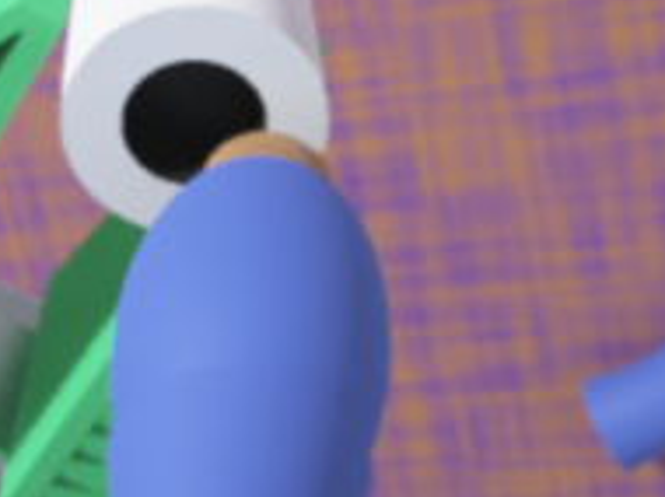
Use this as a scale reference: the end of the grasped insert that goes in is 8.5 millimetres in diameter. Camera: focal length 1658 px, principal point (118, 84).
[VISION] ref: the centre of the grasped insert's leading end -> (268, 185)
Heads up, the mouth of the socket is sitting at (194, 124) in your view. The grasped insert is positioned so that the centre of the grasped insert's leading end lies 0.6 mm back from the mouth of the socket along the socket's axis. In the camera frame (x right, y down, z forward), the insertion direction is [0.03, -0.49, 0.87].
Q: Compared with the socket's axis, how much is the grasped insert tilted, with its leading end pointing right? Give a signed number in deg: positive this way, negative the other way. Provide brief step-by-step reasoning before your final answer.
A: Leading end at (268, 185)
20 mm back along its center line: (247, 387)
If it were straight, that would be at (286, 387)
The difference has a component of 39.7 px left
At about 18.54 px/mm, that's 39.7 / 18.54 = 2.1 mm
Its tail end leans asin(2.1 / 20) = 6° that way, so its leading end points right
=> +6
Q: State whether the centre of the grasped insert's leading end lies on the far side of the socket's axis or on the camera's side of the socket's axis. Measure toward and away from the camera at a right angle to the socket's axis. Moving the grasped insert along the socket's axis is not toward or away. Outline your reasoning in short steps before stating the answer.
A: Leading end at (268, 185), socket at (194, 124)
Gap along the axis ≈ 0.6 mm
Pushed straight in, it lands at (267, 180)
Its miss has a component of 60.3 px away from the camera
Scale that way ≈ 13.22 px/mm
Offset = 60.3 / 13.22 = 4.6 mm
=> far side
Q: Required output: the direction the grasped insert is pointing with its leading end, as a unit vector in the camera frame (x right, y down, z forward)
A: [0.13, -0.49, 0.86]
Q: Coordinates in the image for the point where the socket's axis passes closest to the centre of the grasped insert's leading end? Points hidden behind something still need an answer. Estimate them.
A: (194, 128)
